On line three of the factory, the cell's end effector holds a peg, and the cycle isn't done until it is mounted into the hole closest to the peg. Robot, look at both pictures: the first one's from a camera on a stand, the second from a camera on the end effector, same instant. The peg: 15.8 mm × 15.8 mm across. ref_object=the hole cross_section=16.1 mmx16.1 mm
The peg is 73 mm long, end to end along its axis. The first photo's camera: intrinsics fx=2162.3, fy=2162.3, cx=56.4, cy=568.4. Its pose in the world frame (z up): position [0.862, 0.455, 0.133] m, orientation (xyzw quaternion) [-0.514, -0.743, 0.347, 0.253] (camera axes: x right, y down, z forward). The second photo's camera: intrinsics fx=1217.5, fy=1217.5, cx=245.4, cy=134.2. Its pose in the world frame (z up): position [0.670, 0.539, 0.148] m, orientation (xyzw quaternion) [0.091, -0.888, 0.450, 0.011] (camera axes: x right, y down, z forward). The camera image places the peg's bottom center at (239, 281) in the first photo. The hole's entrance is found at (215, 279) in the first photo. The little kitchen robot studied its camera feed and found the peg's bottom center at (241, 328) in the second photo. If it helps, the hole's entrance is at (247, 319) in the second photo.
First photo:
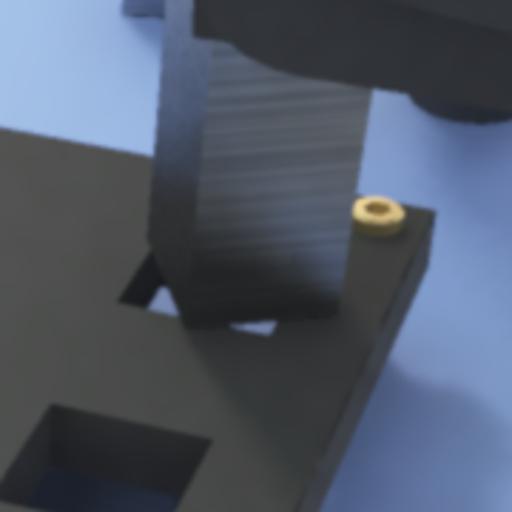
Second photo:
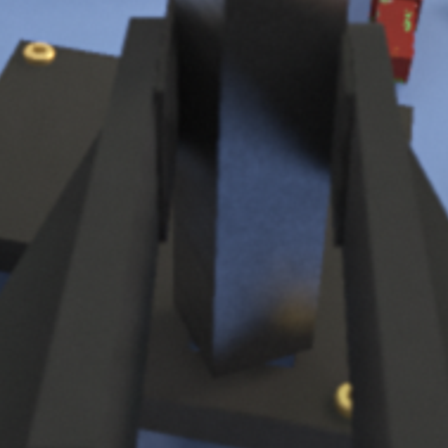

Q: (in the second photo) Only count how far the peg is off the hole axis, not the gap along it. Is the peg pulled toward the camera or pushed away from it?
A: pulled

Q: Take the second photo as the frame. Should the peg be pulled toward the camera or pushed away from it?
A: pushed

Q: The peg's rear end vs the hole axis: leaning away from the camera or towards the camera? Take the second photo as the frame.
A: towards

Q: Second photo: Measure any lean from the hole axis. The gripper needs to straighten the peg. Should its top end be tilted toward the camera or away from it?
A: away

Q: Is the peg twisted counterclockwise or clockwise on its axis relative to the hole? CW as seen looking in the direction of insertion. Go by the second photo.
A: counterclockwise

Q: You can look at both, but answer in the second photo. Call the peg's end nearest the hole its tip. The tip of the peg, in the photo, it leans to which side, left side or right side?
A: right

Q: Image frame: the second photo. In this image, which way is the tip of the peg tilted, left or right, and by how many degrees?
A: Right, 3 degrees

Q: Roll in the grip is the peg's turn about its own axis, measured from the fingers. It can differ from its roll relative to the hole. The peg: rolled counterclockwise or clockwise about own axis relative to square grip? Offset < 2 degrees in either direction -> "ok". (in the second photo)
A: counterclockwise

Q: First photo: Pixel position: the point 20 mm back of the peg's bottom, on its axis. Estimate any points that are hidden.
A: (259, 109)

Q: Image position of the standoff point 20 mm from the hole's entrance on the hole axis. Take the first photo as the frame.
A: (228, 101)

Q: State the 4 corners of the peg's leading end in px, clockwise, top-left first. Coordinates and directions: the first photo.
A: (153, 246), (288, 234), (328, 316), (188, 330)

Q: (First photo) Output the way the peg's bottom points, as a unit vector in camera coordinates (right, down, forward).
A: [-0.04, 0.73, 0.68]

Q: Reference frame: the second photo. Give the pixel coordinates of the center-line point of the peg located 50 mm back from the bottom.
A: (255, 53)

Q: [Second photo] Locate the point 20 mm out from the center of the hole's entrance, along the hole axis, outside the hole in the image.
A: (261, 219)

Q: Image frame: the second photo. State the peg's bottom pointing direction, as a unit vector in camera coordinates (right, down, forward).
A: [-0.04, 0.78, 0.62]

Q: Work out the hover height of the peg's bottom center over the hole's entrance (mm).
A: 1 mm

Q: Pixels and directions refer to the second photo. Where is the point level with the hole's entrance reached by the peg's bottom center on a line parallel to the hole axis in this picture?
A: (241, 331)

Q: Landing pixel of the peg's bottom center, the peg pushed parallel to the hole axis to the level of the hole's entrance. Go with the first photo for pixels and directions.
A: (239, 286)

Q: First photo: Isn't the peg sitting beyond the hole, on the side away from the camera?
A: No
